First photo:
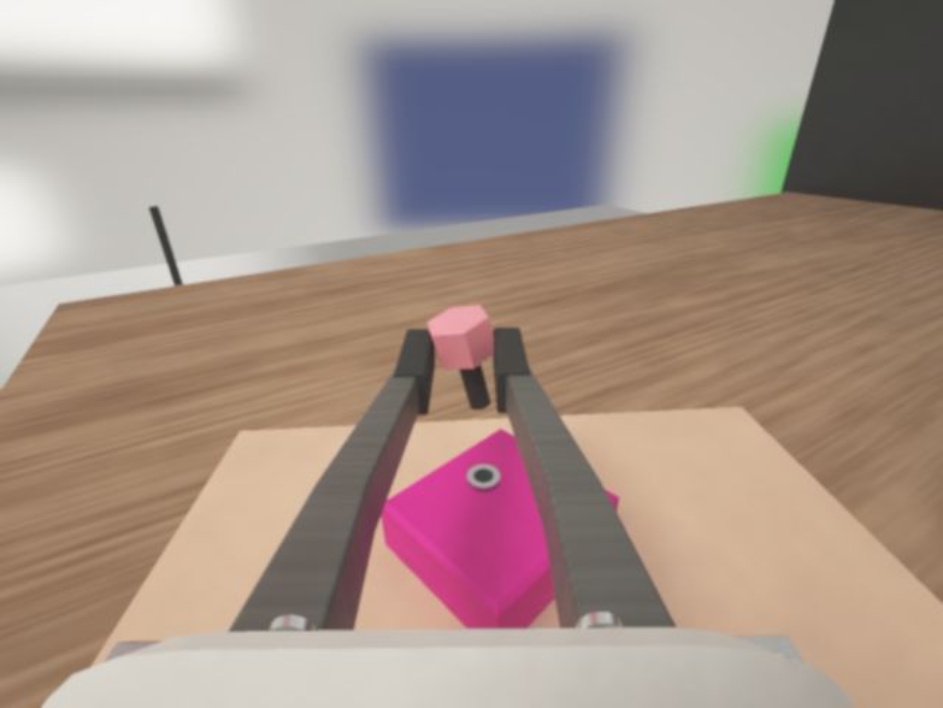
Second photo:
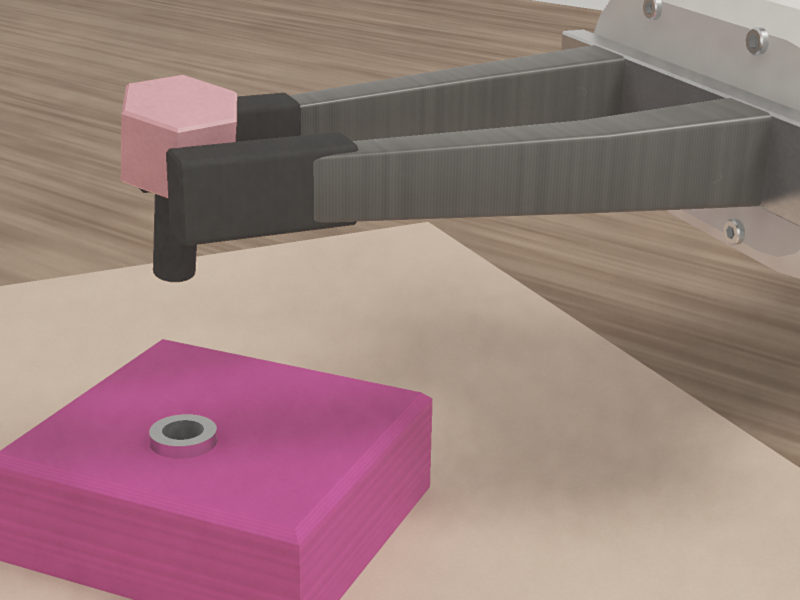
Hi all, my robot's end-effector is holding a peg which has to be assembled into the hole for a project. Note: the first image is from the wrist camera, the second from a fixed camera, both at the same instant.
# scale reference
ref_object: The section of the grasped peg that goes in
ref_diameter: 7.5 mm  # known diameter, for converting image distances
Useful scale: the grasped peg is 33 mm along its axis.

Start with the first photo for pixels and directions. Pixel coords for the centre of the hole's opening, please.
(483, 475)

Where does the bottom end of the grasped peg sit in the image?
(480, 403)

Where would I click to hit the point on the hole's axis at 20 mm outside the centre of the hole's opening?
(483, 432)

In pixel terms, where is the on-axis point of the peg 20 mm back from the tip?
(466, 354)

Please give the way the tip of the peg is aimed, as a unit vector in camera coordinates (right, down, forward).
[0.23, 0.85, 0.47]

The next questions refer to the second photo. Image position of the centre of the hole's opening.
(183, 429)

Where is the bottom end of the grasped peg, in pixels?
(174, 270)

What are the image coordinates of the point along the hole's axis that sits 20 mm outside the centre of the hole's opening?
(177, 331)

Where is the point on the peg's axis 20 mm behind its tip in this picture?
(178, 170)

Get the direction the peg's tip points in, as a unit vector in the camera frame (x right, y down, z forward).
[-0.12, 0.83, 0.55]

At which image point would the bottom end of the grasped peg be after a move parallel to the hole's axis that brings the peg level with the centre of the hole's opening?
(182, 432)

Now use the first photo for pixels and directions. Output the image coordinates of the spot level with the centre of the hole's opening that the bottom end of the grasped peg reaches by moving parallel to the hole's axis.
(480, 475)

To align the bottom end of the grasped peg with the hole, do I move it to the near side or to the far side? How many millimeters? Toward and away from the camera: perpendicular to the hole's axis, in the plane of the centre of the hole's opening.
0 mm

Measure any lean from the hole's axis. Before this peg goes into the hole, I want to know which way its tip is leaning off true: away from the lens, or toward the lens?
Away from the lens

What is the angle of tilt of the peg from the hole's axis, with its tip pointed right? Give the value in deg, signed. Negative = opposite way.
12.3

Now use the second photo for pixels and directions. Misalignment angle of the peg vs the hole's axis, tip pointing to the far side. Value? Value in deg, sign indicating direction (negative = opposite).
11.7

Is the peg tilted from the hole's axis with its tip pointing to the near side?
no
